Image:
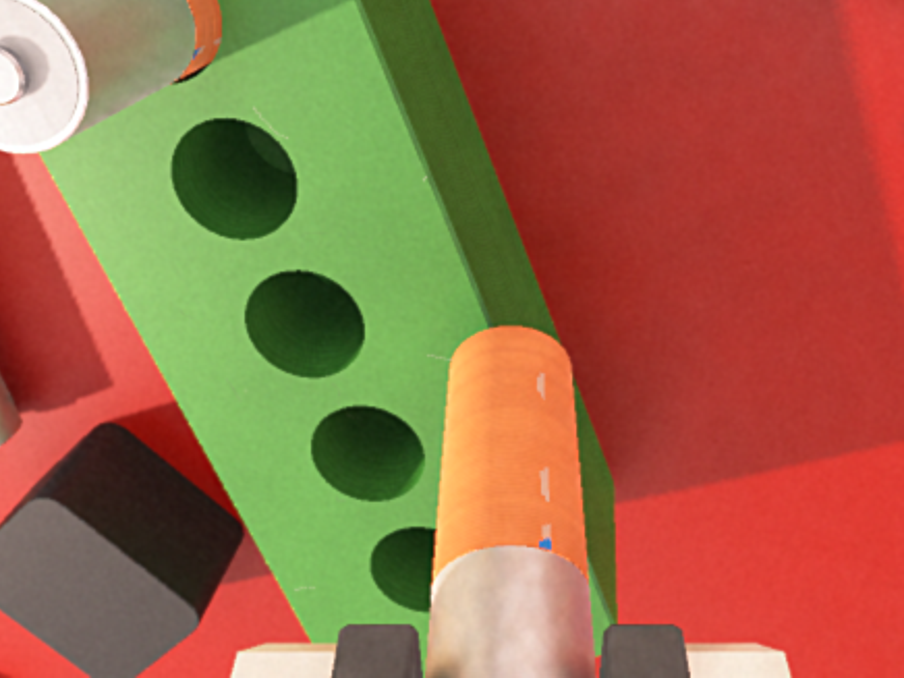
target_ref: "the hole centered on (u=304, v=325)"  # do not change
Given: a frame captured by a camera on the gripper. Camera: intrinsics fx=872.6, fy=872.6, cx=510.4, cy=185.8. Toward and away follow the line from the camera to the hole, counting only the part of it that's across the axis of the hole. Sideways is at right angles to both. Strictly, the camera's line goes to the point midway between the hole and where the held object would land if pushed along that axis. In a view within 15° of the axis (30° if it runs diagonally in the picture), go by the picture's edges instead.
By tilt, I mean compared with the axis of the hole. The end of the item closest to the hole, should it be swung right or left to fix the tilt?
It should be swung right.
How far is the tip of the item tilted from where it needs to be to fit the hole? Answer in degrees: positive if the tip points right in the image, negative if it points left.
-9°
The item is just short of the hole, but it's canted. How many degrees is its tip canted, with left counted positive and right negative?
+9°
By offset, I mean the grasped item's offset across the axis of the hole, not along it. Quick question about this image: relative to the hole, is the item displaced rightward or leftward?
It's displaced rightward.
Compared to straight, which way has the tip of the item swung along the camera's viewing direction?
Toward the camera
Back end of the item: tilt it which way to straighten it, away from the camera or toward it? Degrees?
Toward the camera, 9°
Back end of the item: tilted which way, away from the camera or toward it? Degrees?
Away from the camera, 9°
